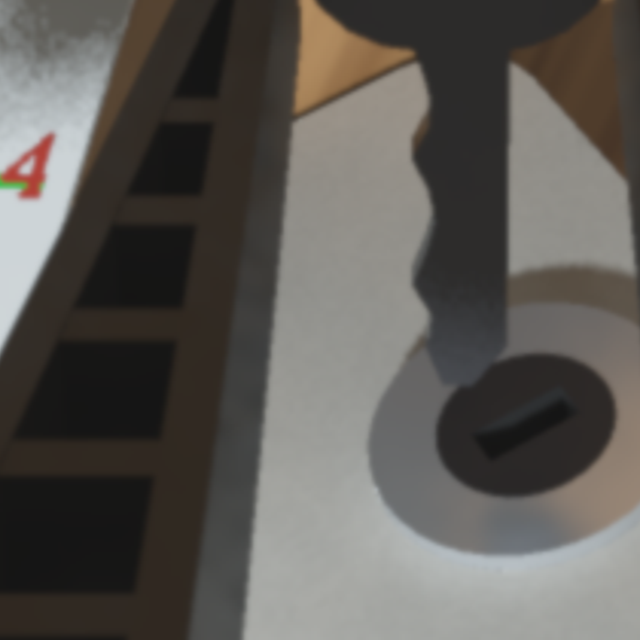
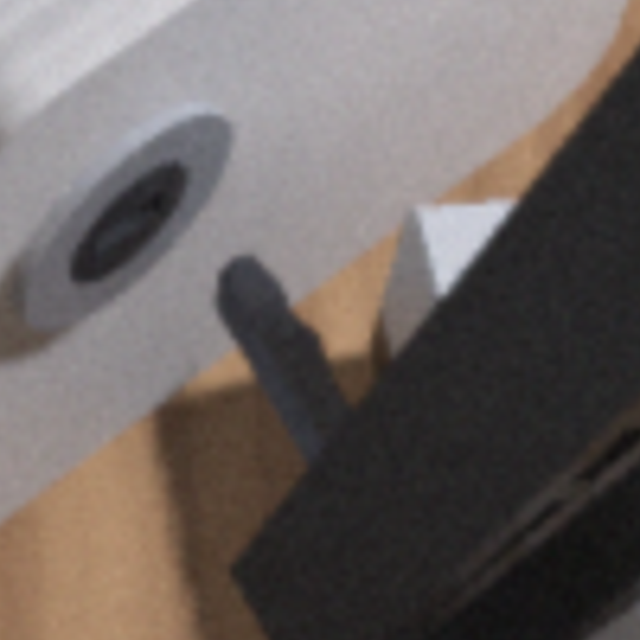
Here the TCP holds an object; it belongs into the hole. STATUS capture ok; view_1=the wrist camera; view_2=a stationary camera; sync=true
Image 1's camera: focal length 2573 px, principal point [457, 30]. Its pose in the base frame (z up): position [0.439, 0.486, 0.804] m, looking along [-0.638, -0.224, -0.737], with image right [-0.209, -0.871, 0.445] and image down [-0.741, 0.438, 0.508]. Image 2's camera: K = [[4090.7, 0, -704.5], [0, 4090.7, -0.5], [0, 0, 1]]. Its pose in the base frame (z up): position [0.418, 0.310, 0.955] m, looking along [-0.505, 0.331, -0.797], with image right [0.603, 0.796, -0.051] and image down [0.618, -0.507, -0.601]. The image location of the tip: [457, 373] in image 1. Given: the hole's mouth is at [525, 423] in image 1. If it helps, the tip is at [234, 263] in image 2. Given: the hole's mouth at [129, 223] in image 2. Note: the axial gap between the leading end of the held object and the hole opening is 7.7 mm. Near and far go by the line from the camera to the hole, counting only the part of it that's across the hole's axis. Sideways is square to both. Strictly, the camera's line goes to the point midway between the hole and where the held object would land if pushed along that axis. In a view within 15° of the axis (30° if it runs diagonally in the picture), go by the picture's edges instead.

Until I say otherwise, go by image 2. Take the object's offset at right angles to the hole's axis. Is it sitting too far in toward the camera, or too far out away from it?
Too far out away from it

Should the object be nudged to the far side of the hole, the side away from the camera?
No

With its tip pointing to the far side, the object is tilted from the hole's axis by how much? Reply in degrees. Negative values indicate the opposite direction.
+4

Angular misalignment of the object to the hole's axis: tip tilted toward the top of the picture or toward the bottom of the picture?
up

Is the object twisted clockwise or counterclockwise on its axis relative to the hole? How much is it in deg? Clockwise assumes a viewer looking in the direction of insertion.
clockwise, 26 degrees

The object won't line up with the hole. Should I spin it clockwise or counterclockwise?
Spin it 26° counterclockwise.
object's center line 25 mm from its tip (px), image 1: [457, 37]
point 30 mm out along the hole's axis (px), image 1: [428, 97]
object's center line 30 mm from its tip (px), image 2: [437, 601]
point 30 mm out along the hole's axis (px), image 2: [421, 490]
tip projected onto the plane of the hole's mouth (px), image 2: [162, 198]
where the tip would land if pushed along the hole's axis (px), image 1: [481, 449]

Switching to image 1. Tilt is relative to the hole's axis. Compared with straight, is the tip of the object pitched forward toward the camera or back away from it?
The tip is pitched forward toward the camera.

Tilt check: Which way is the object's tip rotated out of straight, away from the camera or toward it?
The tip is rotated 8° toward the camera.
